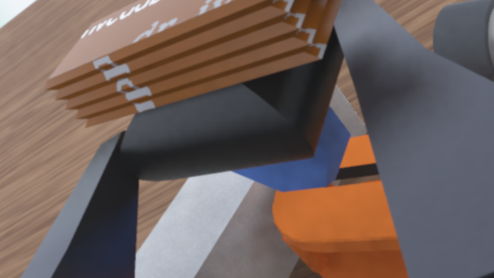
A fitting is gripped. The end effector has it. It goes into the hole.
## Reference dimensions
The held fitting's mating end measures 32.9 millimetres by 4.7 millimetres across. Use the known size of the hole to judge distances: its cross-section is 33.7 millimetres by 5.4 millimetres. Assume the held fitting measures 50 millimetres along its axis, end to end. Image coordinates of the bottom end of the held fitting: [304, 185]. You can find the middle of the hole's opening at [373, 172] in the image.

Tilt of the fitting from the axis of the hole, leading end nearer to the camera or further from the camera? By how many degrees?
0.0°

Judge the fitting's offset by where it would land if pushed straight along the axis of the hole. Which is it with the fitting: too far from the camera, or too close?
Too close to the camera, 1.4 mm.

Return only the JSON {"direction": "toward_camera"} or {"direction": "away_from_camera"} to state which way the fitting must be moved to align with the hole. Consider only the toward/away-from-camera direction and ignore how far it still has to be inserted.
{"direction": "away_from_camera"}

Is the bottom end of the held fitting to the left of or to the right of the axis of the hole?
left

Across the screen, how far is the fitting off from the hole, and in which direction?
13.7 mm to the left

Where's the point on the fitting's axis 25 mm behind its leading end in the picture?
[238, 107]

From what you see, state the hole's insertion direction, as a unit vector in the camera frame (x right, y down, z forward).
[0.59, 0.69, 0.43]

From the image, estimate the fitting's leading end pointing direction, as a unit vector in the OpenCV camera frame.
[0.59, 0.69, 0.43]

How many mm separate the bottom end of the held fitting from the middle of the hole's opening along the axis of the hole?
10.1 mm

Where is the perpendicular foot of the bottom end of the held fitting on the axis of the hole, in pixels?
[352, 143]
